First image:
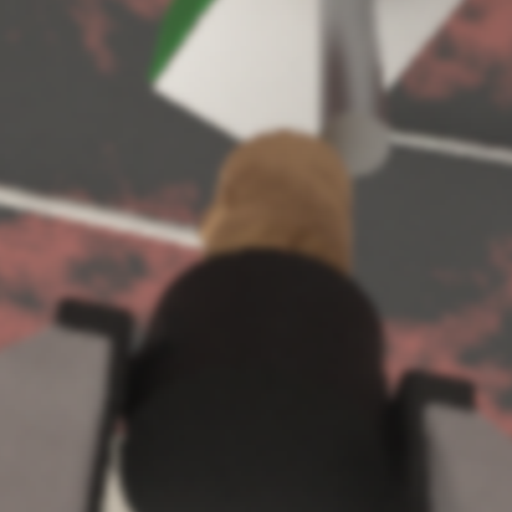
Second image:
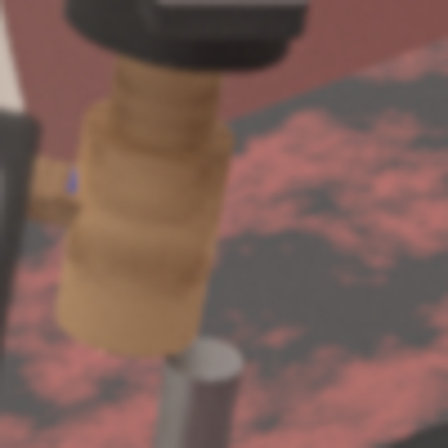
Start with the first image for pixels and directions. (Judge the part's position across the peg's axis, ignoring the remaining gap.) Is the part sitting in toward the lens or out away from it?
out
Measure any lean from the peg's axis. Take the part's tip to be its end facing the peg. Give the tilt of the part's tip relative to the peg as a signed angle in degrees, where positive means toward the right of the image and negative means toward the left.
+1.9°
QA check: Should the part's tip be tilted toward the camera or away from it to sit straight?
The tip should be tilted 4.0° toward the camera.
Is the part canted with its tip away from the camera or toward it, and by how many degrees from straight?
Tip away from the camera, 4.0°
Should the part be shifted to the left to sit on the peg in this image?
No
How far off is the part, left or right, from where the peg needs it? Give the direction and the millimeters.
8.2 mm left
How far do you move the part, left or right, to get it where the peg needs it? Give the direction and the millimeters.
8.2 mm right
